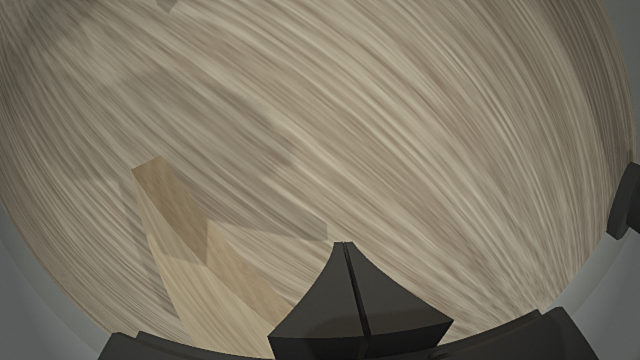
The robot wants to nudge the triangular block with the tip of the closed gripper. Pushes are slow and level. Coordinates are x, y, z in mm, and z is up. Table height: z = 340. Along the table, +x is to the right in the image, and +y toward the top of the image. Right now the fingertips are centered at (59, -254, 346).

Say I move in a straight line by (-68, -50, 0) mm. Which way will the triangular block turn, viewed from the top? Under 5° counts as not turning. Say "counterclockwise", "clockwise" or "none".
clockwise

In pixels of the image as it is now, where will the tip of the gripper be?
(215, 314)
